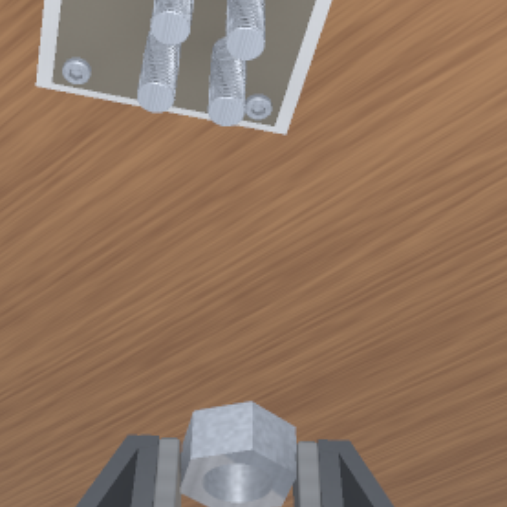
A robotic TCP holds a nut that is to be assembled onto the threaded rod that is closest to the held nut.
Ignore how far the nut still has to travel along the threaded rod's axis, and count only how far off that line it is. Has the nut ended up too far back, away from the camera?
Yes
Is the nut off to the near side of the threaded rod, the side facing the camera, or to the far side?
far
